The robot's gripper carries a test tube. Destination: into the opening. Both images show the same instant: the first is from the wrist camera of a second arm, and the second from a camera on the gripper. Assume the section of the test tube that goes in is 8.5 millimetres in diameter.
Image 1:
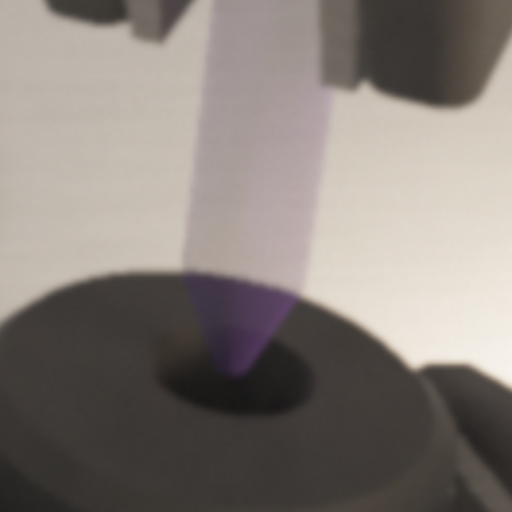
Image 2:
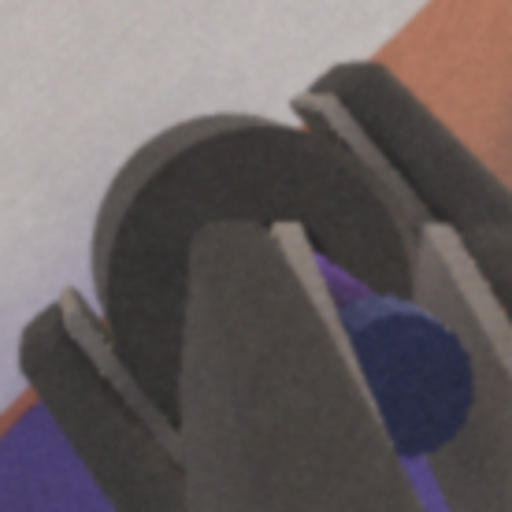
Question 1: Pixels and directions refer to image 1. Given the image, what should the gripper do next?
It's lined up and straight, so guide it straight in.
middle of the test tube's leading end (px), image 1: (230, 365)
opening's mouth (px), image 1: (230, 368)
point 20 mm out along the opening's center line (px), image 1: (265, 112)
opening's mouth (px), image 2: (279, 277)
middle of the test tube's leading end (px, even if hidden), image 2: (278, 276)
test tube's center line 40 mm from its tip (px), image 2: (393, 374)
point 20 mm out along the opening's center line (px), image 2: (327, 319)
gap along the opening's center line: 0 mm
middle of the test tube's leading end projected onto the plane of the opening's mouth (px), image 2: (278, 276)
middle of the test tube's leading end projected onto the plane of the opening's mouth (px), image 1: (230, 367)
